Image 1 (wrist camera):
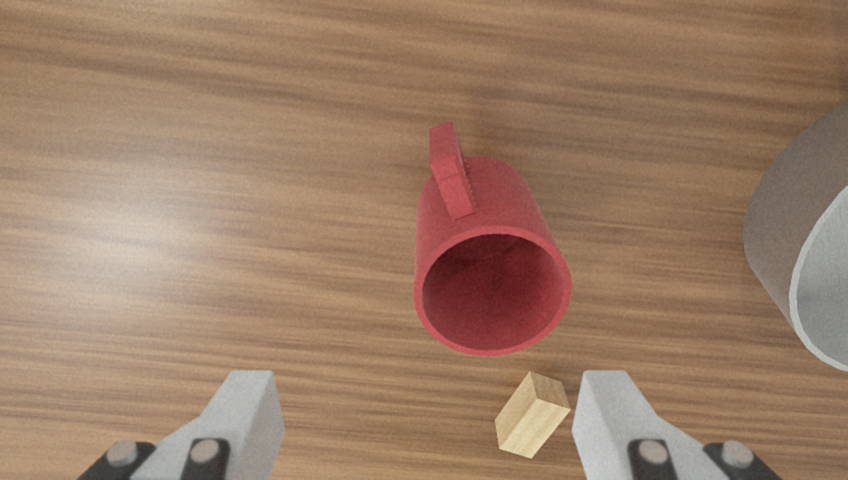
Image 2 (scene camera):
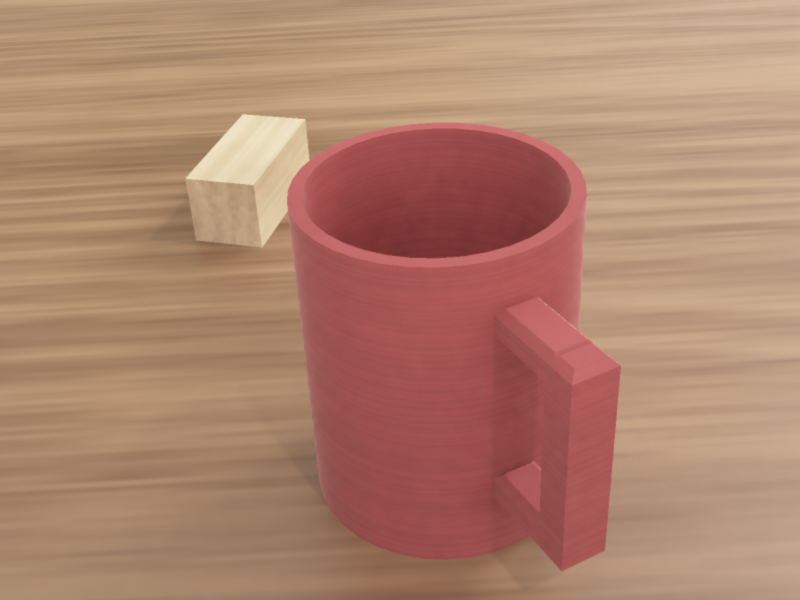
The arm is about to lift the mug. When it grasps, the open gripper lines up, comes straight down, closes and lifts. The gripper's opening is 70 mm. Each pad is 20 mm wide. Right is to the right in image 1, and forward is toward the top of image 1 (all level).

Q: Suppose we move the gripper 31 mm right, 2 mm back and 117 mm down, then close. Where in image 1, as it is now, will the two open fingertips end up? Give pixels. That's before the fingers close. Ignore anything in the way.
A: (418, 204) and (574, 203)

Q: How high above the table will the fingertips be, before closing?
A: 63 mm

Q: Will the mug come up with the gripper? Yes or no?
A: Yes

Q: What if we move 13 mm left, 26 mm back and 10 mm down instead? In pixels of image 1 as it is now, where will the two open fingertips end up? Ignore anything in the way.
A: (254, 442) and (506, 442)

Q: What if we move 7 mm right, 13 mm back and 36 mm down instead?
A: (338, 343) and (561, 343)

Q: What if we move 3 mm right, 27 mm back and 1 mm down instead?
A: (305, 474) and (571, 474)
